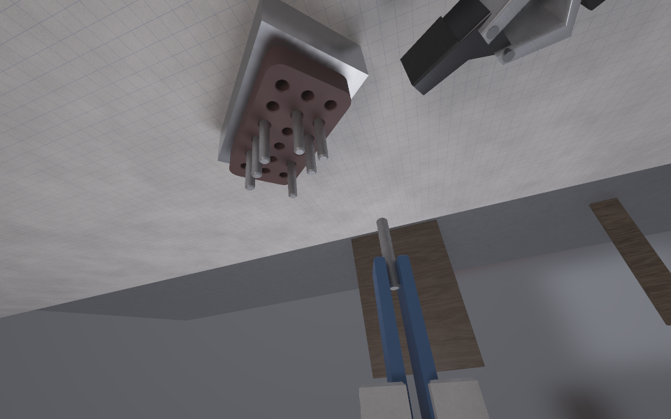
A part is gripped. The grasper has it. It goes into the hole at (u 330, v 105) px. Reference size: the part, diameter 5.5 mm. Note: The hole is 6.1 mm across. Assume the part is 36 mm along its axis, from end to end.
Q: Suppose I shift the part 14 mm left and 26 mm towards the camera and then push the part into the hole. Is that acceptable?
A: No. Tilt the part's back end 2 degrees right and 11 degrees away from the camera, pivoting on its leading end. Then make that move, and guide it straight in.
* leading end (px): (381, 219)
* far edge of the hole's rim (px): (331, 110)
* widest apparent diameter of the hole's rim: 12 px
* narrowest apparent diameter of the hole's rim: 9 px
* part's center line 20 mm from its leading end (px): (388, 255)
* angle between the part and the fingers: 0 degrees
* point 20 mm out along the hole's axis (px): (335, 134)
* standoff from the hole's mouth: 58 mm
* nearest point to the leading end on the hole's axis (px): (345, 201)
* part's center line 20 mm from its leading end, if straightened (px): (390, 258)
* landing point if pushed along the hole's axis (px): (362, 133)
